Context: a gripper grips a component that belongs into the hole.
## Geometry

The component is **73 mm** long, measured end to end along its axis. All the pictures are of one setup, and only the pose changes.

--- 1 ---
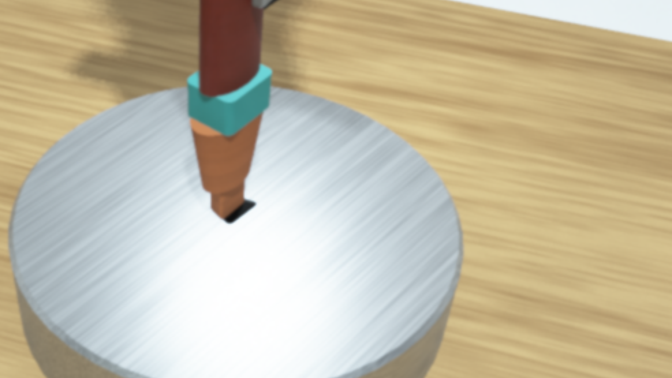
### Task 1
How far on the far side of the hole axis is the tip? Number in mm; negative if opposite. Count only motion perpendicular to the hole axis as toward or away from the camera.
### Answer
-0.2

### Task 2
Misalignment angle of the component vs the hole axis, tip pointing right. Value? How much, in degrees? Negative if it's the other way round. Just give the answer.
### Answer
0

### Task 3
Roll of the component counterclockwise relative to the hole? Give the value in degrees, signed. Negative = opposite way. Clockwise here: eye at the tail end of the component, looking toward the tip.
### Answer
2

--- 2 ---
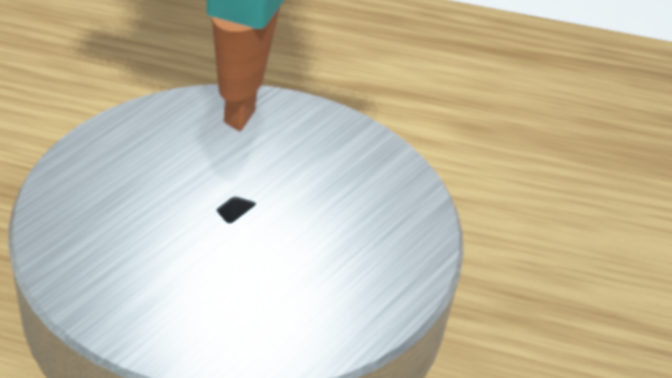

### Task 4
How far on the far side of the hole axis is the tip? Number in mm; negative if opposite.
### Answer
0.1

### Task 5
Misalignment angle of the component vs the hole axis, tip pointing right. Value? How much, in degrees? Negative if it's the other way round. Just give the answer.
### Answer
-2

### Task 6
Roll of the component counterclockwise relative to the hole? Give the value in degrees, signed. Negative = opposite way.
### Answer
18

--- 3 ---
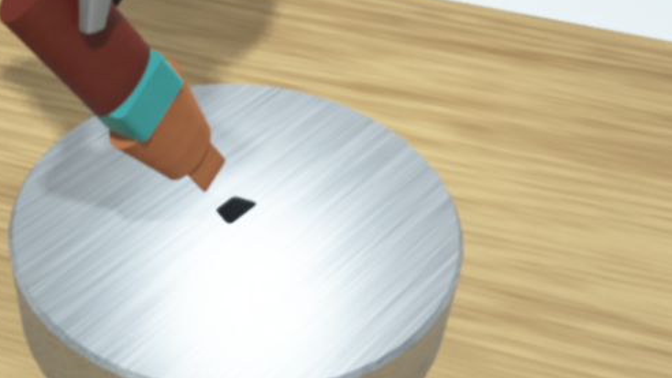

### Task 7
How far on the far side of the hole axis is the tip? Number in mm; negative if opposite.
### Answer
-8.3

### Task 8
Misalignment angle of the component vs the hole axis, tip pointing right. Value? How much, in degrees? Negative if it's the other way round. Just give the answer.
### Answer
27

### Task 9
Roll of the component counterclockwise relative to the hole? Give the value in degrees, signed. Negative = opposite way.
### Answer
2

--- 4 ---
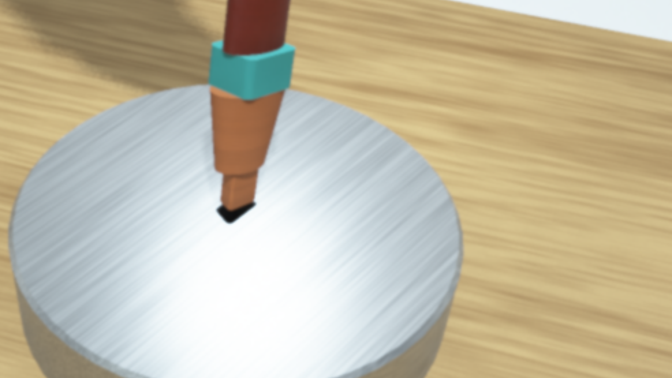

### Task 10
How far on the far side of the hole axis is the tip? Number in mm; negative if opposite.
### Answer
-3.5

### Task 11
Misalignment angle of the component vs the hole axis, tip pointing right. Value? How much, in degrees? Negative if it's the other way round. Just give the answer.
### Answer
-4

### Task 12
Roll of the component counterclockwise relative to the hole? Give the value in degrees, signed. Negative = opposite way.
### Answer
-3
